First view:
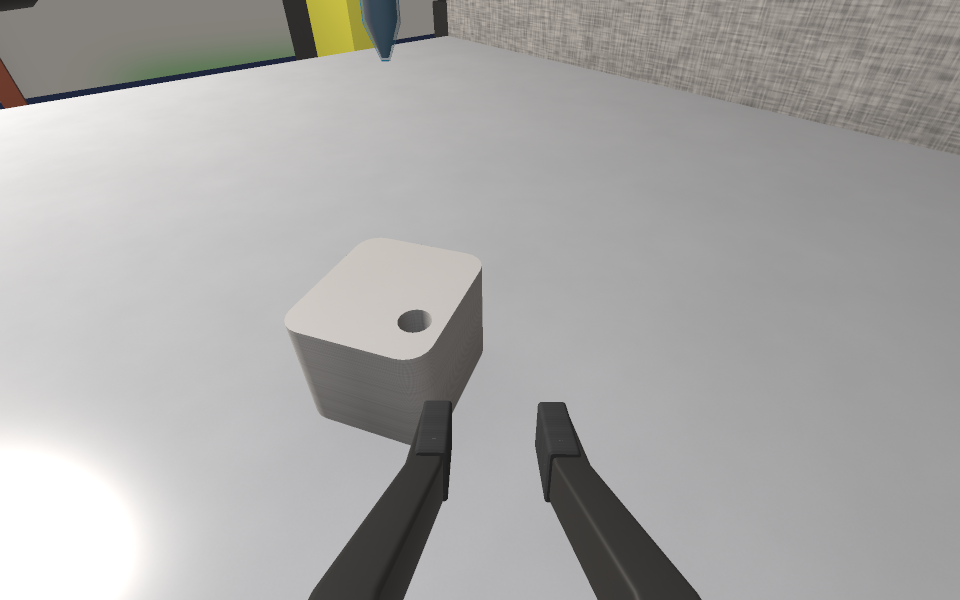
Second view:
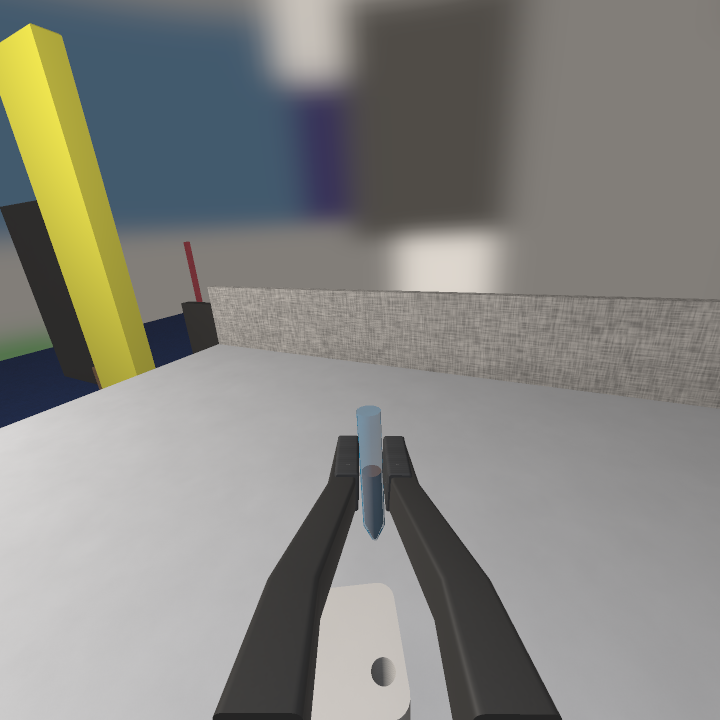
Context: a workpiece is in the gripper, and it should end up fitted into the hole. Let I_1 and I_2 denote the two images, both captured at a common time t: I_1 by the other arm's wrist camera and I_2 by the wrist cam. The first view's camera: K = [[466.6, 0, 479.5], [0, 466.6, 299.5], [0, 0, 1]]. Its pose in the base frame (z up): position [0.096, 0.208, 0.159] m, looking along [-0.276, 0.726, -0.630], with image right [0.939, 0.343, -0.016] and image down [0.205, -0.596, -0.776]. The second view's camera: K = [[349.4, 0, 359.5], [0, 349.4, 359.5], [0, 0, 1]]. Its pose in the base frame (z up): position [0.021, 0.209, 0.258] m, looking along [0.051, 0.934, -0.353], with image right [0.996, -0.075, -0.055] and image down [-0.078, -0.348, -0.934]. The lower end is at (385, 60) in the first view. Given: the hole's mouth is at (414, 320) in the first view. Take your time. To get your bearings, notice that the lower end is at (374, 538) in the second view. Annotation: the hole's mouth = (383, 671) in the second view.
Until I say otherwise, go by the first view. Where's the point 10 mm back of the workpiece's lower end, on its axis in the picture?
(380, 14)
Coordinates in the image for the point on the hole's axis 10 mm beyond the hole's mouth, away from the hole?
(411, 299)
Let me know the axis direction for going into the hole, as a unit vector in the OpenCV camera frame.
[0.02, 0.78, 0.63]
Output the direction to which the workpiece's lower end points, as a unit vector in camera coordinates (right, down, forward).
[0.00, 0.80, 0.60]
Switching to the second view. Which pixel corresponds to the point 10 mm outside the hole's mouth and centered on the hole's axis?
(382, 658)
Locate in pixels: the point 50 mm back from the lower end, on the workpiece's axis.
(369, 436)
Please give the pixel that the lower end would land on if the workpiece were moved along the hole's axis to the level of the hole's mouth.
(381, 662)
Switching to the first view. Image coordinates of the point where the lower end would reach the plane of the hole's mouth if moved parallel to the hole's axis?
(418, 313)
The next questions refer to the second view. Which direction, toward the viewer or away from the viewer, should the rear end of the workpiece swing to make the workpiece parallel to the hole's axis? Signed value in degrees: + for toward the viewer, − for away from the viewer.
+2
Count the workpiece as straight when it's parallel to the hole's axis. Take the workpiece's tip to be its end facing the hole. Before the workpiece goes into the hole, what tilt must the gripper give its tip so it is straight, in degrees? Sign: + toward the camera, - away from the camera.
-2°
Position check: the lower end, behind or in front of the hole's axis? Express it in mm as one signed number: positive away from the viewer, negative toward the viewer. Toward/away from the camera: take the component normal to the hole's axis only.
+4.0
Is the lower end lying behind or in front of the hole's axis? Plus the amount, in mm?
behind, 4.0 mm
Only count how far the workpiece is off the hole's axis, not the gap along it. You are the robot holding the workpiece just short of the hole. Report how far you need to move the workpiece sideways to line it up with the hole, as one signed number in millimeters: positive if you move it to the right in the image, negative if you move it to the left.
+0.7 mm
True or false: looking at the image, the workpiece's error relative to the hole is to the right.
False
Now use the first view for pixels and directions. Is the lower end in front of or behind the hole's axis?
behind
